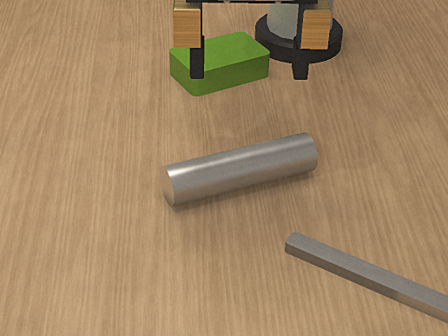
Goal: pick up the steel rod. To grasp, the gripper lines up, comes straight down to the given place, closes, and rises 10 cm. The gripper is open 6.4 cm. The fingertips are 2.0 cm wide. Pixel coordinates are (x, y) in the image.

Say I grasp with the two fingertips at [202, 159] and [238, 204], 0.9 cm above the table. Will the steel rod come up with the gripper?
Yes.
